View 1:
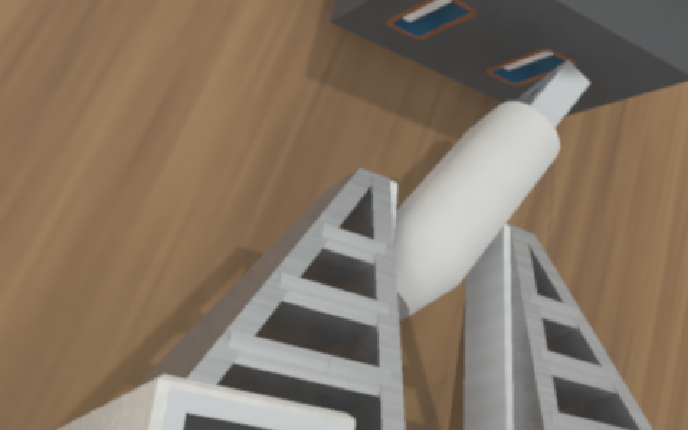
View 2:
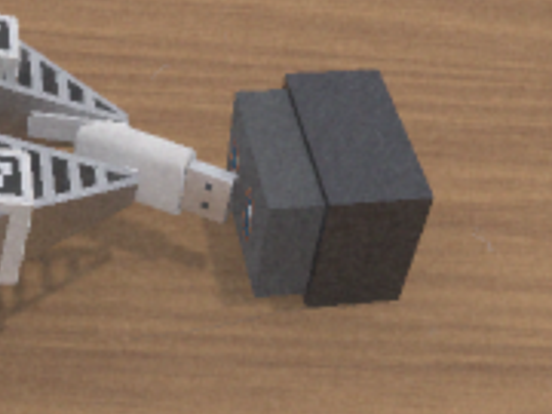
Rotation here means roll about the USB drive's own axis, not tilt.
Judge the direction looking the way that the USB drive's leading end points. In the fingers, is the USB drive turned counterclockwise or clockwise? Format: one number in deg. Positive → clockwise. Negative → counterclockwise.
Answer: -13.1
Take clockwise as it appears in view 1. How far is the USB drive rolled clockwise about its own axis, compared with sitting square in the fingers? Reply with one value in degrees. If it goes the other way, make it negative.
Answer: -13.1
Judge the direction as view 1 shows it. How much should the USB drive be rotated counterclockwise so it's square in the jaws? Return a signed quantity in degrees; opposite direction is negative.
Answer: -13.1
